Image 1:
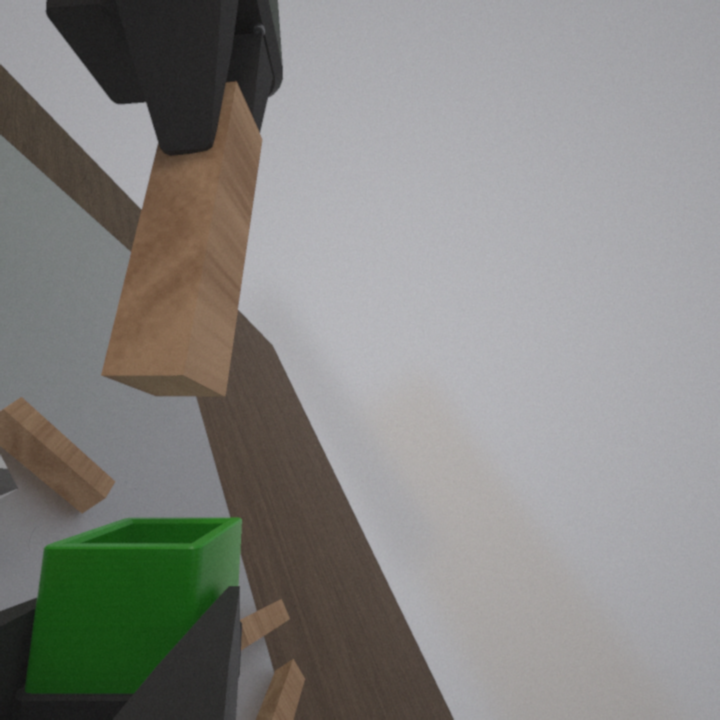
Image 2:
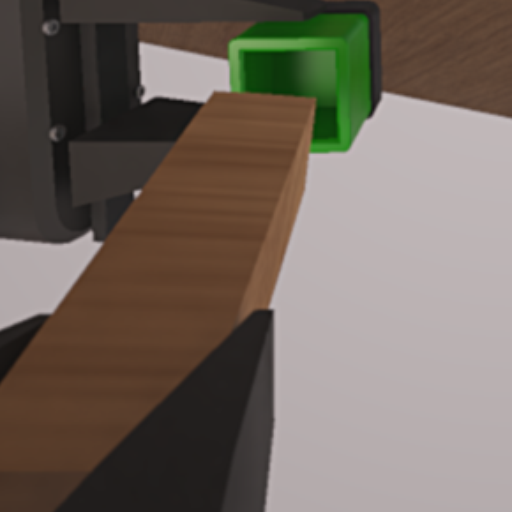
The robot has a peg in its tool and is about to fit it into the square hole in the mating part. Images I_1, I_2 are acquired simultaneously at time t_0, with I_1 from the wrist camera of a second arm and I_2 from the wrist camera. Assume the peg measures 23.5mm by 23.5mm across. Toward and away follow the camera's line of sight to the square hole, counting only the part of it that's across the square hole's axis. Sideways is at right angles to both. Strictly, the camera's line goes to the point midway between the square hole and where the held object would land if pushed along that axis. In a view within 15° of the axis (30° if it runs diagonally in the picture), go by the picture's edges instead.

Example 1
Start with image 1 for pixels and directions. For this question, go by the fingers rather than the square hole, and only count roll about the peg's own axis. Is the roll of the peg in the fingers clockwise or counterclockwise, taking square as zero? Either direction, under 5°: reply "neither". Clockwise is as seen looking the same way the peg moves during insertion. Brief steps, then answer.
Across its tip, its midline runs from (130, 386) to (206, 387)
Square in the fingers, that would run from (126, 385) to (209, 388)
So it's rolled about 9° clockwise
=> Clockwise
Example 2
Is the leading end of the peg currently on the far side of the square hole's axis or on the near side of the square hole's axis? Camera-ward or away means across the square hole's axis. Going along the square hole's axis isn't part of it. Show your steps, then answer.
Image 1: tip at (167, 386), square hole at (157, 529)
Image 2: tip at (260, 141), square hole at (289, 96)
Let g be the gap along the axis, d the offset away from image 1's camera, and s the offset to the right in image 1
s ≈ -0.5 mm
In image 1 it looks 37.7 mm out along the axis: 0.98 g + 0.18 d = 37.7
In image 2 it looks 11.8 mm out along the axis: 0.44 g - 0.83 d + 0.36 s = 11.8
Solving: g = 37.5 mm, d = 5.4 mm
=> Far side
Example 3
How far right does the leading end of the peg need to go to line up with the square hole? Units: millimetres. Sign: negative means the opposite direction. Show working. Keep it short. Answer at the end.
Tip at (167, 386), square hole at (157, 529)
Gap along the axis ≈ 37.4 mm
Pushed straight in, it lands at (155, 525)
Its miss has a component of 2.0 px left
Scale that way ≈ 4.25 px/mm
Offset = 2.0 / 4.25 = 0.5 mm
=> 0.5
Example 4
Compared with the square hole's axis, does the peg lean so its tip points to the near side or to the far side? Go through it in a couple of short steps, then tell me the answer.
If it were straight, the peg would be seen about 96° from end-on
It's seen about 102° from end-on
Its tail end leans 102 - 96 = 6° to the far side, so its tip points to the near side
=> Near side
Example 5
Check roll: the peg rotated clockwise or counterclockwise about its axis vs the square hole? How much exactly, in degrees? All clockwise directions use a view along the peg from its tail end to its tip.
Clockwise, 9°
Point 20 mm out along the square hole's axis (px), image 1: (164, 449)
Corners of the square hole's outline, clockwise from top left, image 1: (69, 542), (133, 519), (226, 519), (188, 542)
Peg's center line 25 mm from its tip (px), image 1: (183, 306)
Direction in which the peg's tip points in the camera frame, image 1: [-0.04, 0.95, -0.31]
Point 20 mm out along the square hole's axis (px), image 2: (266, 123)
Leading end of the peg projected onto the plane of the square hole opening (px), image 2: (305, 87)
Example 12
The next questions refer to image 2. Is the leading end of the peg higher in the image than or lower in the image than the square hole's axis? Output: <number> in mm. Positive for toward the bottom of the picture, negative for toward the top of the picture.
-2.7
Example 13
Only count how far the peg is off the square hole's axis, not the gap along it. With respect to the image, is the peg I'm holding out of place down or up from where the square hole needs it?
up
